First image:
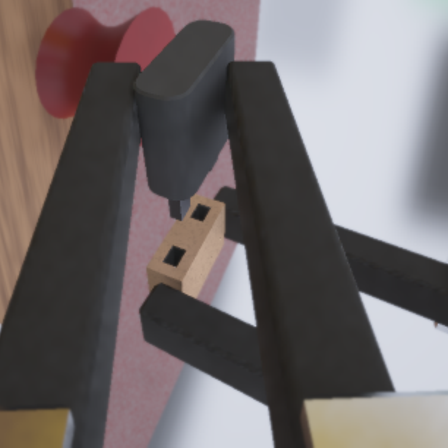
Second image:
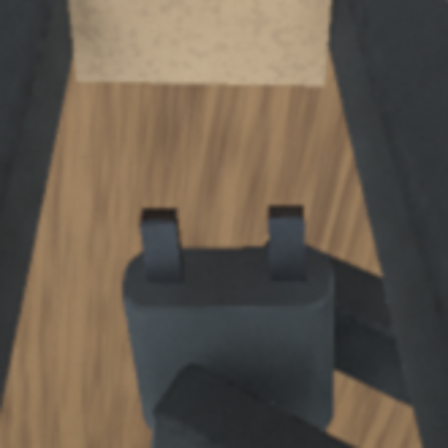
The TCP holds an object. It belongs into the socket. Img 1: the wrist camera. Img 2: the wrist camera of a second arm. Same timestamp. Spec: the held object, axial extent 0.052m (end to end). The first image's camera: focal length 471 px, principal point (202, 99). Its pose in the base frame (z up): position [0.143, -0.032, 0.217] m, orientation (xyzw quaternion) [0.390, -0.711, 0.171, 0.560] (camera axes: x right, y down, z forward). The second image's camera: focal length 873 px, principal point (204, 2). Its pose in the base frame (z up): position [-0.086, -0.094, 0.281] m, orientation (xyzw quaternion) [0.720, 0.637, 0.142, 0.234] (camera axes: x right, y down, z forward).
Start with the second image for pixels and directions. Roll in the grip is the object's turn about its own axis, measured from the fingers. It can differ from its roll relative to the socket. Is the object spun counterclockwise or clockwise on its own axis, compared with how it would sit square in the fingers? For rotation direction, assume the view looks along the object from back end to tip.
clockwise
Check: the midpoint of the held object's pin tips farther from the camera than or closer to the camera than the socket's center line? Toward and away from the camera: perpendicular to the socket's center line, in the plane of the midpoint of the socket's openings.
closer
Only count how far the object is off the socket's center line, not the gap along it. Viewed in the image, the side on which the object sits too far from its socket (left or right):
Right
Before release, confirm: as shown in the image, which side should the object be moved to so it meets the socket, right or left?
Left
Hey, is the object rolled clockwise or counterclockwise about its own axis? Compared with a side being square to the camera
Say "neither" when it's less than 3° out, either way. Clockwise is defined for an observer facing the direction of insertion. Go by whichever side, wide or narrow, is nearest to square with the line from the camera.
counterclockwise
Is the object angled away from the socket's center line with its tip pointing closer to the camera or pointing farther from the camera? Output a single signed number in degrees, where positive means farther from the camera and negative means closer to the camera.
+0.7
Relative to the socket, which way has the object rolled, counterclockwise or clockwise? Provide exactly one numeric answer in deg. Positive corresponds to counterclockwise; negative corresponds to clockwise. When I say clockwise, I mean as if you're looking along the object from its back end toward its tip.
+0.2
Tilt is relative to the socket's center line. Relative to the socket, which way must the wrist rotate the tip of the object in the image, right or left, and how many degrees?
Right, 3.7 degrees
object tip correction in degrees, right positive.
3.7
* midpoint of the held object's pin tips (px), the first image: (195, 187)
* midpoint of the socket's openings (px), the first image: (188, 233)
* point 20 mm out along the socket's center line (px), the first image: (186, 194)
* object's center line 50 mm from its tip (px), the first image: (187, 58)
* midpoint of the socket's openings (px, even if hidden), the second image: (201, 57)
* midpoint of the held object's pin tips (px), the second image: (221, 212)
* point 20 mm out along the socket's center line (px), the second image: (203, 154)
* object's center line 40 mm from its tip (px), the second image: (234, 365)
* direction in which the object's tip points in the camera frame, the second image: [-0.07, -0.86, -0.50]
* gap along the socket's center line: 28.5 mm
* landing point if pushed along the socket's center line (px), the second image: (221, 77)
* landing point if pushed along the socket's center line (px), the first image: (197, 244)
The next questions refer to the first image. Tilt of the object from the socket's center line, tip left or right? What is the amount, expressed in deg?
right, 1.2°
